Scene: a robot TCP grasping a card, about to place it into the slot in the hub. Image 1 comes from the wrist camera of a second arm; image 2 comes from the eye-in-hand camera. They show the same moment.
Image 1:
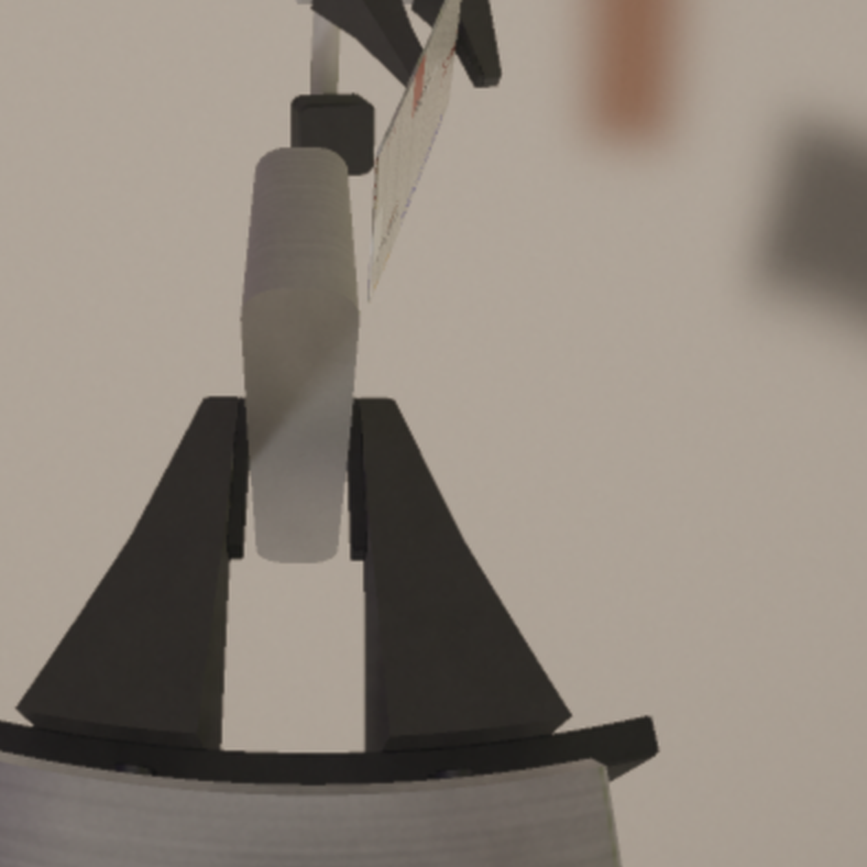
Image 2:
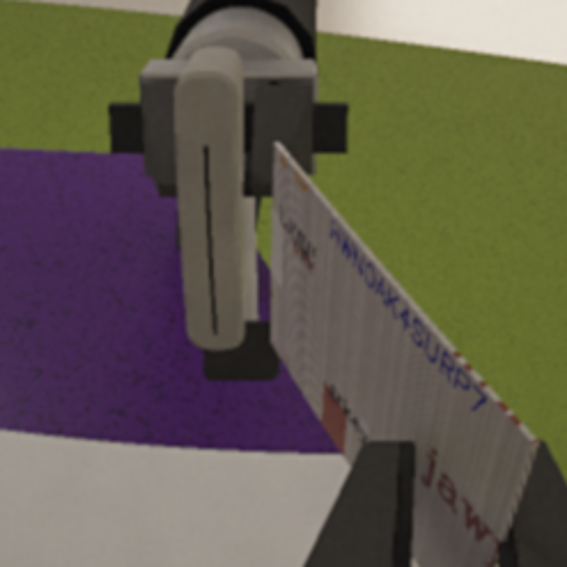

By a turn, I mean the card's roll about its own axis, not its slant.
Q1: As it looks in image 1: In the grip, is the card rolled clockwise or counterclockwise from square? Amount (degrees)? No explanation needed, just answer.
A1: Counterclockwise, 10 deg

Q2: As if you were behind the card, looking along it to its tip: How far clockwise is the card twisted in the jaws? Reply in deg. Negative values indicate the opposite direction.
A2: +10
